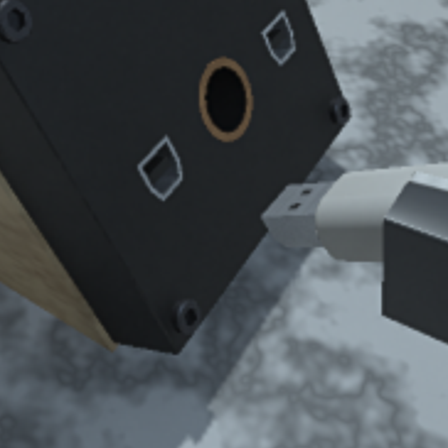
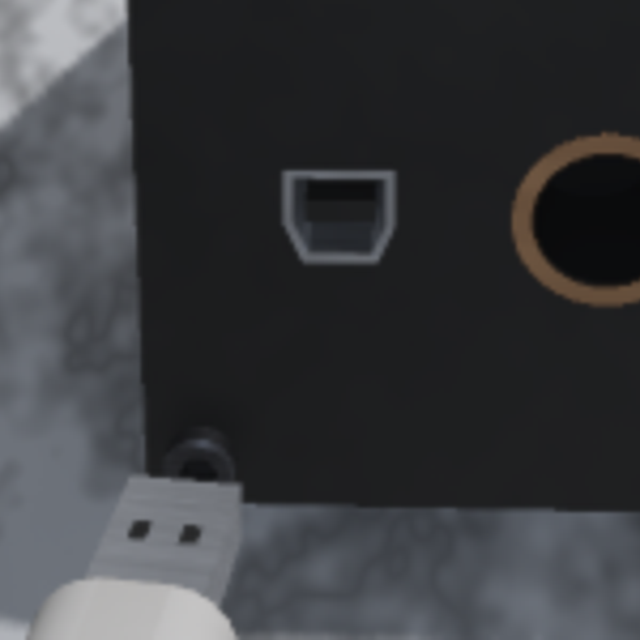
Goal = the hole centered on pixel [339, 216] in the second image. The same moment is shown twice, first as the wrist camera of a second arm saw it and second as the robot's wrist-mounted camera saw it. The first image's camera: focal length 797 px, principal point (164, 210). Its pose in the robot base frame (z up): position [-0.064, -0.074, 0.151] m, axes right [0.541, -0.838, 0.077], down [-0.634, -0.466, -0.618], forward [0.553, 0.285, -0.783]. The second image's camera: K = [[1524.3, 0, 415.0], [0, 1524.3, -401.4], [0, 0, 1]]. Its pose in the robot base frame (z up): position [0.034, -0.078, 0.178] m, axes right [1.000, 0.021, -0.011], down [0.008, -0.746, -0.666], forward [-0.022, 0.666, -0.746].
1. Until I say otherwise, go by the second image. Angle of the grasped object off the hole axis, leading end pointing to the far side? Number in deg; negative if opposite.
+7
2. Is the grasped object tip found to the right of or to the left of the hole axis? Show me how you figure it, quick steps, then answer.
Leading end at (185, 526), hole at (339, 216)
Gap along the axis ≈ 31.1 mm
Pushed straight in, it lands at (243, 251)
Its miss has a component of 88.6 px left
Scale that way ≈ 10.99 px/mm
Offset = 88.6 / 10.99 = 8.1 mm
So: Left
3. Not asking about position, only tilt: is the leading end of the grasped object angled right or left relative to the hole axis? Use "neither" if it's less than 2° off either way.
Right
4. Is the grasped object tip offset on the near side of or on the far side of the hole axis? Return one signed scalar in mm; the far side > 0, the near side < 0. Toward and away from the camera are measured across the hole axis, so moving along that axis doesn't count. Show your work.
The second image: leading end at (185, 526), hole at (339, 216)
The first image: leading end at (284, 218), hole at (162, 170)
Let g be the gap along the axis, d the offset away from the second image's camera, and s the offset to the right in the second image
s ≈ -8.1 mm
In the second image it looks 21.5 mm out along the axis: 0.57 g + 0.82 d + 0.04 s = 21.5
In the first image it looks 8.2 mm across the axis (down is positive): 0.89 d - 0.45 s = 8.2
Solving: g = 30.9 mm, d = 5.1 mm
So: +5.1
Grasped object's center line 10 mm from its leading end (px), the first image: (333, 216)
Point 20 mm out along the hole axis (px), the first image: (246, 168)
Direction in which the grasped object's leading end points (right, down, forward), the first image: [-0.61, 0.04, 0.79]
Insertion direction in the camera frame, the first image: [-0.72, -0.02, 0.69]
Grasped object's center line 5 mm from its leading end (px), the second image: (167, 576)
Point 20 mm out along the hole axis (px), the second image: (321, 372)
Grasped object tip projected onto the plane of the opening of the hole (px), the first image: (145, 215)
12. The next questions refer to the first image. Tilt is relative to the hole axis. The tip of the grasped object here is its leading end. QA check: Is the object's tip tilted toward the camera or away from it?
The tip is tilted 9° away from the camera.
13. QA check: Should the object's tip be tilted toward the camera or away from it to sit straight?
The tip should be tilted 9° toward the camera.
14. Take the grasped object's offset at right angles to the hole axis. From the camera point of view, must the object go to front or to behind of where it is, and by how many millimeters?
To behind, 4.5 mm
